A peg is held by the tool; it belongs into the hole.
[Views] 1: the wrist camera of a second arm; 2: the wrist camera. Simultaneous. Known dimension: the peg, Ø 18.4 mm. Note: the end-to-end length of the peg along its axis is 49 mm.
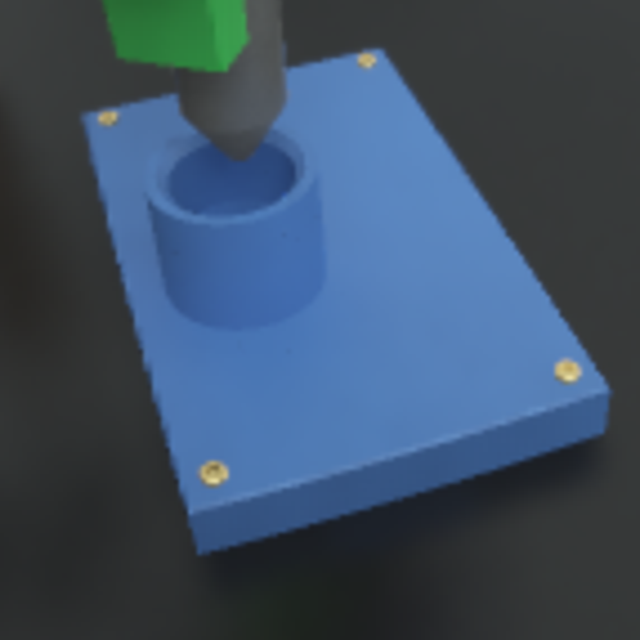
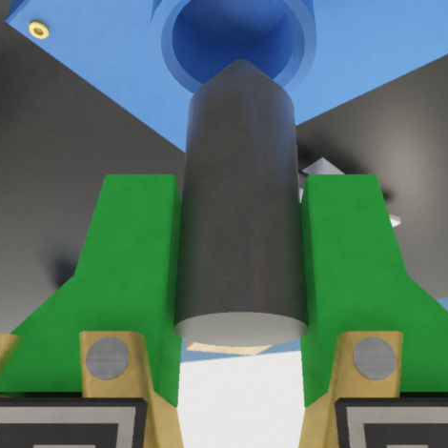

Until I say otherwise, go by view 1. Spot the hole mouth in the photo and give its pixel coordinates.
[230, 168]
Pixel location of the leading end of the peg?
[240, 153]
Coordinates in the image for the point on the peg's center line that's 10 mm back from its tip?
[233, 105]
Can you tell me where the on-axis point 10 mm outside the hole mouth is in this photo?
[223, 121]
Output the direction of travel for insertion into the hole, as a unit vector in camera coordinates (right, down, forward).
[0.06, 0.82, 0.57]
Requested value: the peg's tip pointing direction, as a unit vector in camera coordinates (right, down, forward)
[0.06, 0.82, 0.57]
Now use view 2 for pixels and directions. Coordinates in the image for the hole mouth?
[233, 52]
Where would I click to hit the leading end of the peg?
[241, 69]
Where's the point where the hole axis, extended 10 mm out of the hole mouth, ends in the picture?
[232, 93]
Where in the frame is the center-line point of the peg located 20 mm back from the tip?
[241, 157]
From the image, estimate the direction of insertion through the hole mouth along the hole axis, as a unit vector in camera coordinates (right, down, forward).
[0.00, -0.91, 0.42]
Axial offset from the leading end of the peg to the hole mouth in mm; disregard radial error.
2.5 mm
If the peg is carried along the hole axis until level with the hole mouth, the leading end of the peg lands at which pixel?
[241, 59]
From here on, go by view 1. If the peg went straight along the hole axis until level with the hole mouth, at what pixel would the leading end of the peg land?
[241, 165]
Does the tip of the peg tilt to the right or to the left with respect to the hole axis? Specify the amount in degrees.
0 degrees
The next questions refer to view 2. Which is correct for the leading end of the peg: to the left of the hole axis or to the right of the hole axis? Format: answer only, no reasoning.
right
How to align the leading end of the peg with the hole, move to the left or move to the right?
left
